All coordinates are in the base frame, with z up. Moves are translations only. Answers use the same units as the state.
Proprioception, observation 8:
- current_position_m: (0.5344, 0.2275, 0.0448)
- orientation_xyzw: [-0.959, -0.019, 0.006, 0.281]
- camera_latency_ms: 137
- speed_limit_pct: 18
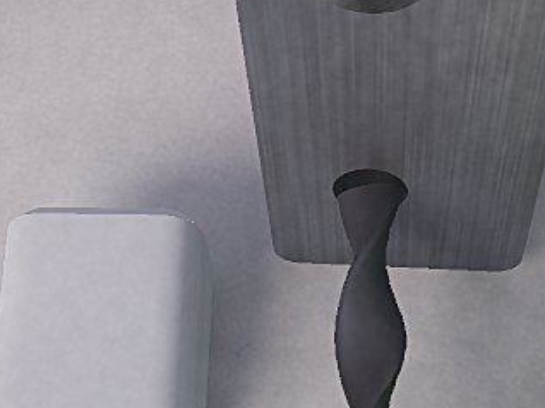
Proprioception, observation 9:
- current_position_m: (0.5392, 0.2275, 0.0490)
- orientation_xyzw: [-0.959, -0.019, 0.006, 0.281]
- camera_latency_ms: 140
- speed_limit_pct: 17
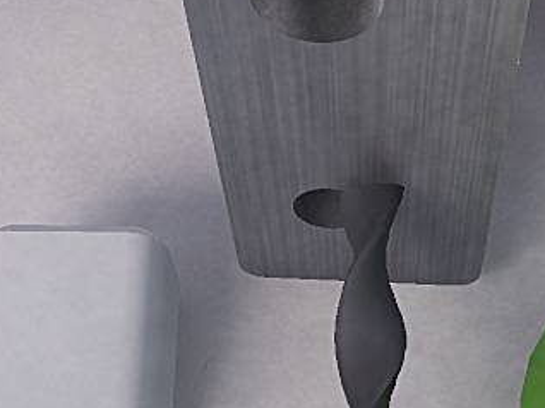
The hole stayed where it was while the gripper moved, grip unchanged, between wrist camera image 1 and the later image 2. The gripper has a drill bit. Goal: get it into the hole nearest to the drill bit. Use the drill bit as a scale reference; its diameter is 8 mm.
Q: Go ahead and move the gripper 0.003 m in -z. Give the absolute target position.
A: (0.5392, 0.2275, 0.0460)
